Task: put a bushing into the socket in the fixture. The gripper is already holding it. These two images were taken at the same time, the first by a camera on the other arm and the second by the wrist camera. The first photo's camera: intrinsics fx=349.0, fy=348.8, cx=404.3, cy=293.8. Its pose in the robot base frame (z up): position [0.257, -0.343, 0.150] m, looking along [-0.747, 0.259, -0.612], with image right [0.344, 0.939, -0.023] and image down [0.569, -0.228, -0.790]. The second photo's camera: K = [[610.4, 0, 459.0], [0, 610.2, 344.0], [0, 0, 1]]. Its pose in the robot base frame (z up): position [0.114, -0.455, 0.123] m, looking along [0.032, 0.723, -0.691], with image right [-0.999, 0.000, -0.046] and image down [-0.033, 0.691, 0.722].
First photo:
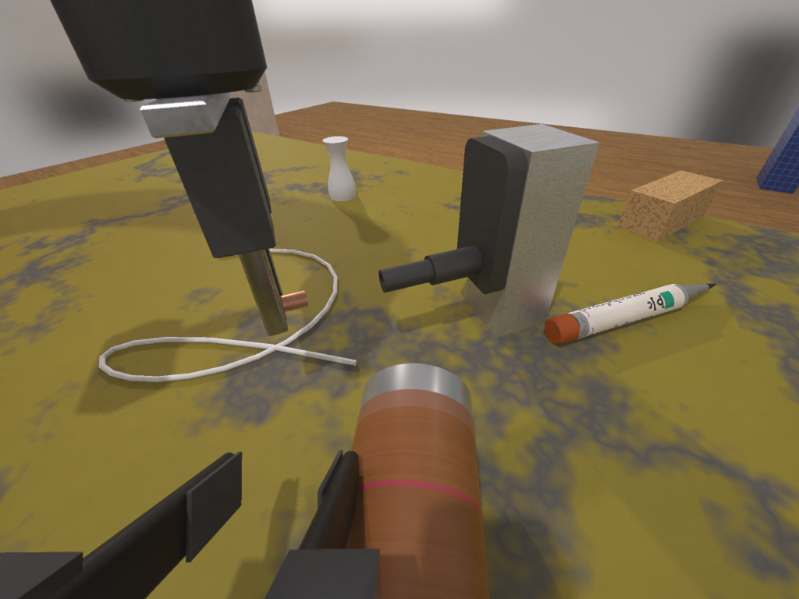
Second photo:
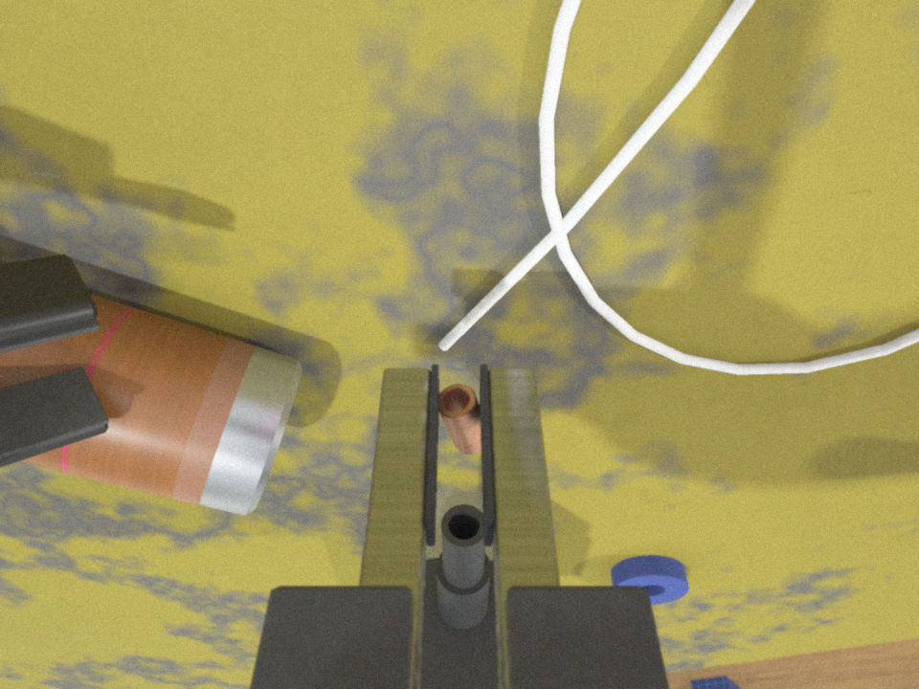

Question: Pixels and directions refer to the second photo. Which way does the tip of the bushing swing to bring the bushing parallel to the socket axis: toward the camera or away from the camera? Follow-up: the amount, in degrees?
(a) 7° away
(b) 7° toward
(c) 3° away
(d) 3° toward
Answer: b
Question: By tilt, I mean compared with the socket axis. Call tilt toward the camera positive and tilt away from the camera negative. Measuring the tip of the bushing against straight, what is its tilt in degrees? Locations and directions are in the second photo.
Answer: -7°
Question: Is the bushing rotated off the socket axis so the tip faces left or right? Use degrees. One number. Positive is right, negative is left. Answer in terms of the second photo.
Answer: 12
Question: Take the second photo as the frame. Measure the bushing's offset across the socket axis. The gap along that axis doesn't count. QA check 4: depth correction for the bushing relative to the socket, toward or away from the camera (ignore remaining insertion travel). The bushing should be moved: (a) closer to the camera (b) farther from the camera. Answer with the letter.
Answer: a
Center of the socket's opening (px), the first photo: [381, 281]
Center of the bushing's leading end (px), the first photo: [305, 298]
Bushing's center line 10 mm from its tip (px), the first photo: [284, 303]
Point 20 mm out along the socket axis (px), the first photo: [343, 290]
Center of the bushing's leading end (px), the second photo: [471, 437]
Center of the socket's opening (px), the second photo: [463, 525]
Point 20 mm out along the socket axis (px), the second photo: [464, 485]
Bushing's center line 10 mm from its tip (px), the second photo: [462, 414]
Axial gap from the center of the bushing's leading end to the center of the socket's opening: 0.0385 m
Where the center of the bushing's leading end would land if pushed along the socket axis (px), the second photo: [469, 522]
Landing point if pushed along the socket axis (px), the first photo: [381, 281]
